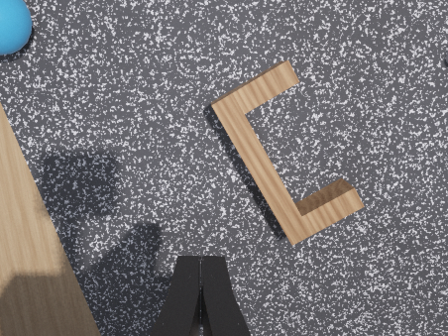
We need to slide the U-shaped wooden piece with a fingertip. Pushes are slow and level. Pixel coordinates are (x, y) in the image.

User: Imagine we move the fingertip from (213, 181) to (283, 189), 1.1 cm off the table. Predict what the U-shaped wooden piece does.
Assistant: It slides, and turns counterclockwise by about 20° (seen from above).
